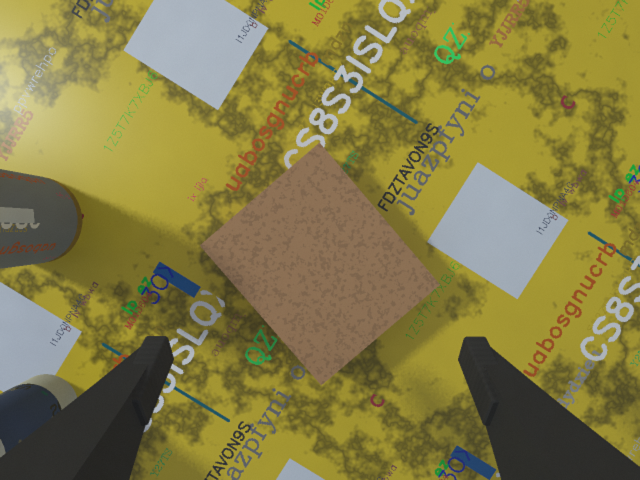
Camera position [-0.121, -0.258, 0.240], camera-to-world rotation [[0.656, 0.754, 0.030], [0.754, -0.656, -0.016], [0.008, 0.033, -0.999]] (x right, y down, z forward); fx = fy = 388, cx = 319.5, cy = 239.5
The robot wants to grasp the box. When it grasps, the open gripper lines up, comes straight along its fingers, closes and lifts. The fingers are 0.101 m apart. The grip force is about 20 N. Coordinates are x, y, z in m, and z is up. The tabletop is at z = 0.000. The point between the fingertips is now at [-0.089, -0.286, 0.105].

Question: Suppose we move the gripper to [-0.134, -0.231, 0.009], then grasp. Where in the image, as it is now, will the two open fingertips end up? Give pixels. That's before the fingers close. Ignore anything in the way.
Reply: [251, 180] and [421, 181]

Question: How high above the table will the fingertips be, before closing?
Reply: 0.009 m

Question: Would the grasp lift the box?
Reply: No.

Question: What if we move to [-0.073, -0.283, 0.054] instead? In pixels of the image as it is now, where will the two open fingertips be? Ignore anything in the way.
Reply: [239, 335] and [447, 336]

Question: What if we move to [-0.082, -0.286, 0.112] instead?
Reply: [178, 369] and [481, 370]
